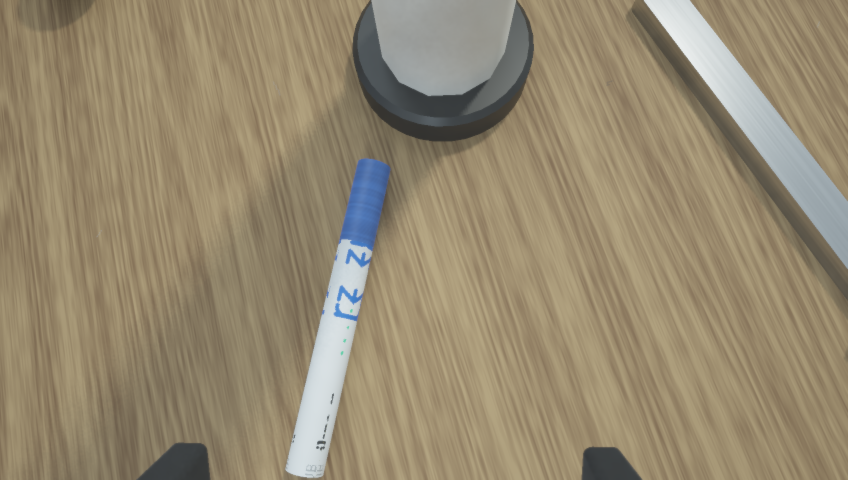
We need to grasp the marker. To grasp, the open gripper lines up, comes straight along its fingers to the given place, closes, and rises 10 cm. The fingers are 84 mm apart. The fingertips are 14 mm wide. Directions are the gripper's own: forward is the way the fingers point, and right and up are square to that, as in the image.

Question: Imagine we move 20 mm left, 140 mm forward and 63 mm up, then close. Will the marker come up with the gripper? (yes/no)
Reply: yes
